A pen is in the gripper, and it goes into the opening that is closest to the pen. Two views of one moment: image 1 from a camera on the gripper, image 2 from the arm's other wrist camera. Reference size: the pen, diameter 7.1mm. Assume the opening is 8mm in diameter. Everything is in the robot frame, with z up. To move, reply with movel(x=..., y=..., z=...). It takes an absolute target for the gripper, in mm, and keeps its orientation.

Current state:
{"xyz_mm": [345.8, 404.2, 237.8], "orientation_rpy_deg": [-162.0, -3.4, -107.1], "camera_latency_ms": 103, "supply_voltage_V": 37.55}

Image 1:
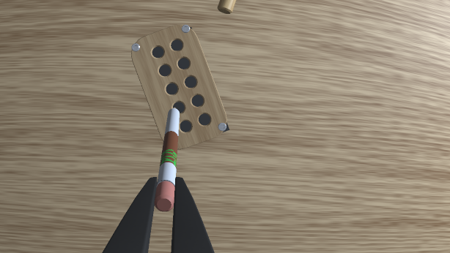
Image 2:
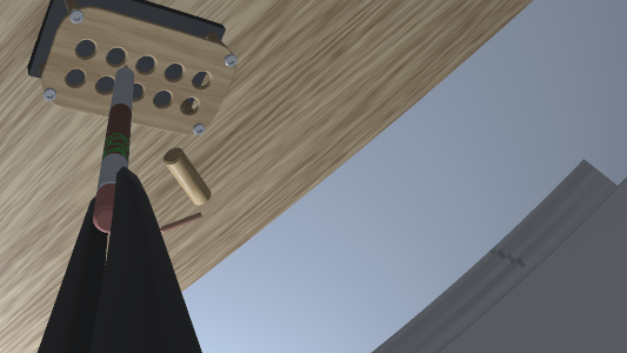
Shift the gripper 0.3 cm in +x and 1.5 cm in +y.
movel(x=348.8, y=419.2, z=237.8)
